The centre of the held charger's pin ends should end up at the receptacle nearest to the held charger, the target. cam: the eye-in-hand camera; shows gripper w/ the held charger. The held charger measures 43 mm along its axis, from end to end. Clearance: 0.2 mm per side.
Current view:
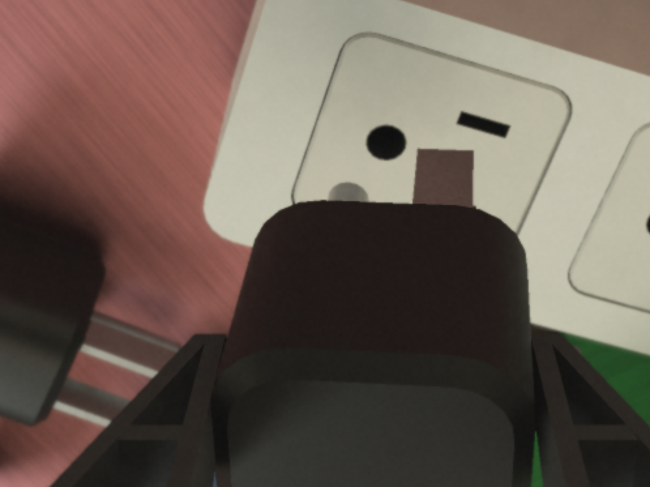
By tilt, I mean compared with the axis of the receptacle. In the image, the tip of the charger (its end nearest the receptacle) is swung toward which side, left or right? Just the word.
right
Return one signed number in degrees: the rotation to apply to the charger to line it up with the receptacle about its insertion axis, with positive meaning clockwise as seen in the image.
18
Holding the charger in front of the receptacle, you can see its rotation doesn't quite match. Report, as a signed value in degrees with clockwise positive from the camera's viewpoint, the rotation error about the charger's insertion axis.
-18 degrees
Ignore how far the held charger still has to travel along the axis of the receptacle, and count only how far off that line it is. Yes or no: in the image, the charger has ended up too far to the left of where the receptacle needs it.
Yes
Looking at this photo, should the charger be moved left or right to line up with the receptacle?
It should be moved right.
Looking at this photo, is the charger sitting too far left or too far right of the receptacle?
It's sitting too far left.
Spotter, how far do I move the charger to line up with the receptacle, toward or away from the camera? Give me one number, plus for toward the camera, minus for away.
-4 mm
